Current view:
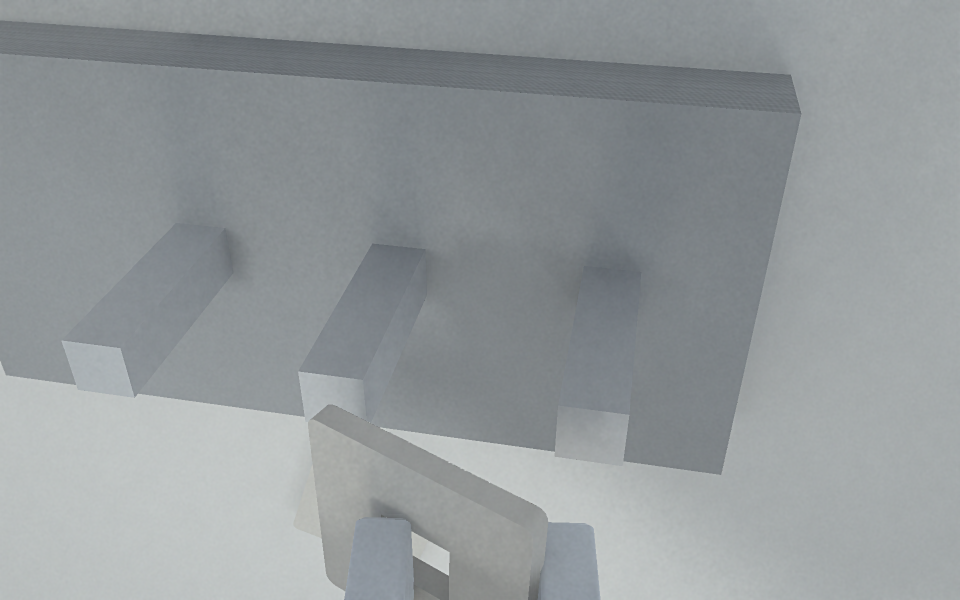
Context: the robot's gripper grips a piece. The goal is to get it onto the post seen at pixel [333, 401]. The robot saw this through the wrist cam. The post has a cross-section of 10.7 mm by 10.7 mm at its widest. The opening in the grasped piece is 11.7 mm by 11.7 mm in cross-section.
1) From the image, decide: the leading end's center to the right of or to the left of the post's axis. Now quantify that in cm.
right, 2.2 cm

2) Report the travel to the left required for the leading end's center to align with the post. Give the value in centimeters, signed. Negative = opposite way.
2.2

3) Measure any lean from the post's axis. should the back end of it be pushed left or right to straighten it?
right

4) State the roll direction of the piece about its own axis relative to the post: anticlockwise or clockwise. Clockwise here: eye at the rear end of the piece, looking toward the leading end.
clockwise

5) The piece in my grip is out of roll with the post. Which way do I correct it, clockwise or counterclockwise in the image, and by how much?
Counterclockwise, by 2°.

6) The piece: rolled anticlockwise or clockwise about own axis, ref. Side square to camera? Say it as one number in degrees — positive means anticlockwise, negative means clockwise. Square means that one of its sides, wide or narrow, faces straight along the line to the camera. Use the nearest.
25

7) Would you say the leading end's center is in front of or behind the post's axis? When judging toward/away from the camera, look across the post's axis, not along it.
behind

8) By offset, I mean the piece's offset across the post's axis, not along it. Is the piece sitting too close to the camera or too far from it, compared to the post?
Too far

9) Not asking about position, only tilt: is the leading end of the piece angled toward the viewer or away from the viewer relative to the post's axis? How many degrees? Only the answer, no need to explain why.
toward, 8°

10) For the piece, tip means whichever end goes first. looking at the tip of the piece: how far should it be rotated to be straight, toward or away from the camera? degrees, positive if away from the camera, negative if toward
+8°
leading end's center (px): [431, 540]
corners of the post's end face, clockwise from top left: [298, 371], [362, 379], [367, 430], [305, 421]
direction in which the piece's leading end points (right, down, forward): [0.54, -0.48, 0.69]
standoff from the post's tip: 1.8 cm
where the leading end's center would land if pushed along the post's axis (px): [458, 453]
